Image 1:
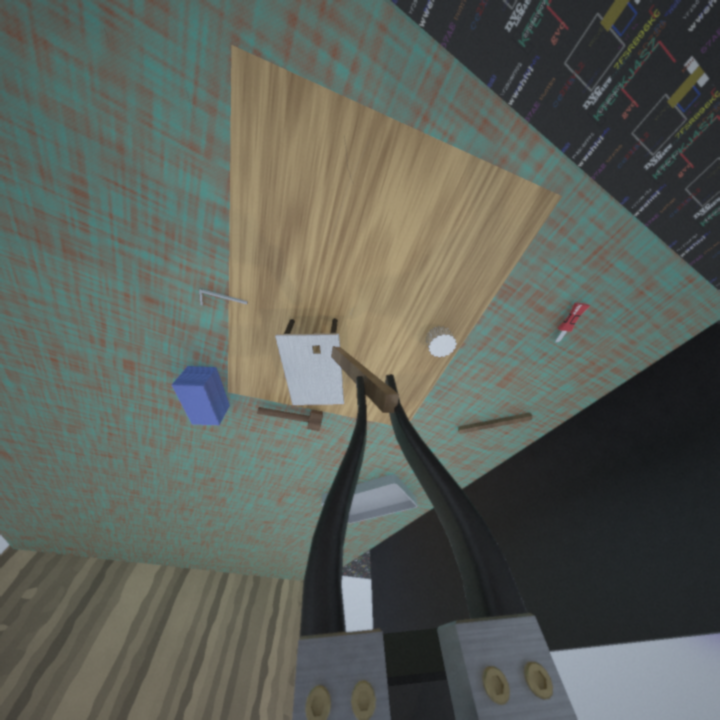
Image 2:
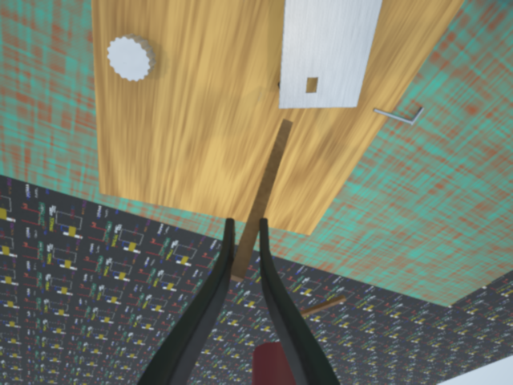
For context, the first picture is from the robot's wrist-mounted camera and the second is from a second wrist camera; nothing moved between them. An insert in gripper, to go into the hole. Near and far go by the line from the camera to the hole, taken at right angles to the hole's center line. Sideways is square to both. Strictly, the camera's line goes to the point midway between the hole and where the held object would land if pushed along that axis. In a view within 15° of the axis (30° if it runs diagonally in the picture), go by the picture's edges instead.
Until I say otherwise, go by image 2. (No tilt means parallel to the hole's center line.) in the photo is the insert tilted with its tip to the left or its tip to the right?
right
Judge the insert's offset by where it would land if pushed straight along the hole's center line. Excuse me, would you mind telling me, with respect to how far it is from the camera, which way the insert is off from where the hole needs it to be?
Too far from the camera
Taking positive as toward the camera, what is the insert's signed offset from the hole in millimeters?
-2 mm
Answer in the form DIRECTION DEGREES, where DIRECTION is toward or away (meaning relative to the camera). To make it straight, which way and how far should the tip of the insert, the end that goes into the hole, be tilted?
away 6
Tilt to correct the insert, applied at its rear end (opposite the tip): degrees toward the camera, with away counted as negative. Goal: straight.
6°
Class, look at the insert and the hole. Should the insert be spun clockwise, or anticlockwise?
anticlockwise
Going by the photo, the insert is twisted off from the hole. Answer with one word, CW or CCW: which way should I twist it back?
CCW
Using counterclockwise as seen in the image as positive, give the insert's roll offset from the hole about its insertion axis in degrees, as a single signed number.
-15
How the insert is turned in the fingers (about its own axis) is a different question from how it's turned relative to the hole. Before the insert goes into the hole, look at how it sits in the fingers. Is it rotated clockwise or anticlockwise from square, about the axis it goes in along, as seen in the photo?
It's rotated clockwise from square.
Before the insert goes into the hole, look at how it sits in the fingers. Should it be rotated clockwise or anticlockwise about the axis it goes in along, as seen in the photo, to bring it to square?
It should be rotated anticlockwise.
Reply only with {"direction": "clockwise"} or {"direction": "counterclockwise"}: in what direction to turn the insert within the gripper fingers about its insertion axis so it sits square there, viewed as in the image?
{"direction": "counterclockwise"}
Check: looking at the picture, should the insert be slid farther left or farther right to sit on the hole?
Farther right
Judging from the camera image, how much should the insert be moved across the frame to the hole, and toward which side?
23 mm toward the right
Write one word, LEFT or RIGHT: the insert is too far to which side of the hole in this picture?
LEFT
